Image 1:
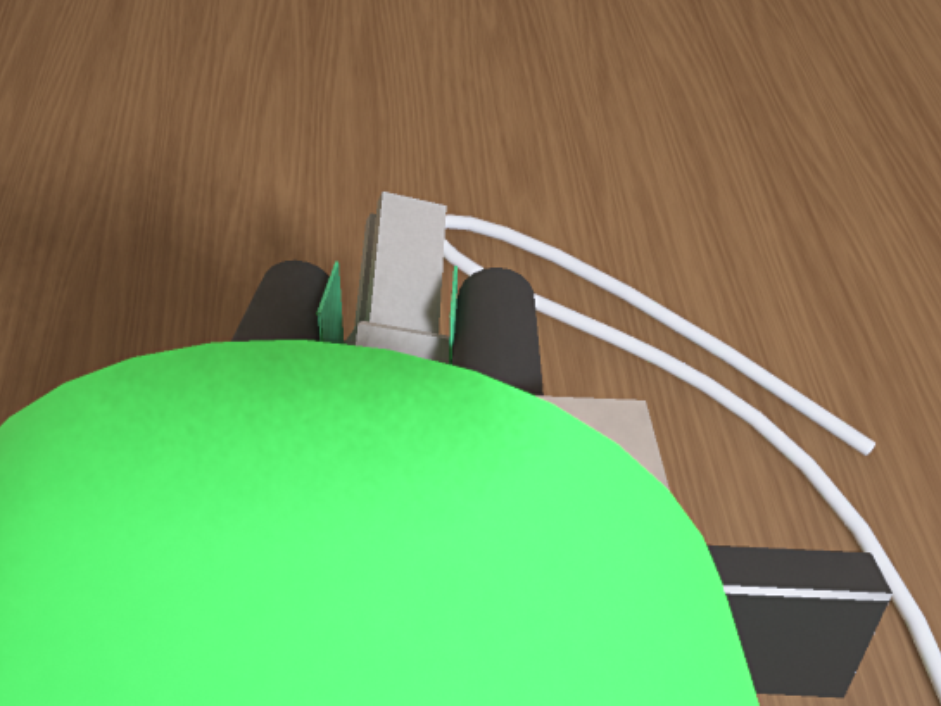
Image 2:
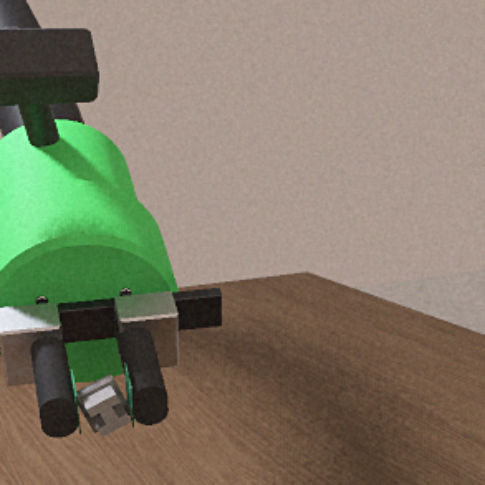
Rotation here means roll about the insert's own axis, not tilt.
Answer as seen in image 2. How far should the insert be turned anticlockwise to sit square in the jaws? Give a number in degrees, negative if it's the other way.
-21.1

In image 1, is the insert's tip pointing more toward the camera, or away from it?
away

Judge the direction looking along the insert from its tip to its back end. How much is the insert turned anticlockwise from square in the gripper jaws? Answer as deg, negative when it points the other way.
+21.1

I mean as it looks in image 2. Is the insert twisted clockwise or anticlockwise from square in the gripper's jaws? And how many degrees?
anticlockwise, 21.1°
